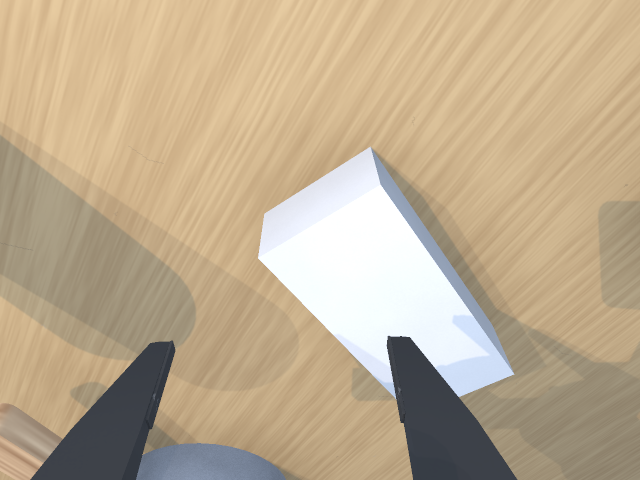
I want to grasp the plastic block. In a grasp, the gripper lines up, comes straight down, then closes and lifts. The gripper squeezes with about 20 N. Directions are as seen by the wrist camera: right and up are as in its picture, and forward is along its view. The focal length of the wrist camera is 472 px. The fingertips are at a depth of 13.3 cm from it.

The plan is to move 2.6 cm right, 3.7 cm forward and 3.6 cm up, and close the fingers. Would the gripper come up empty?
Yes
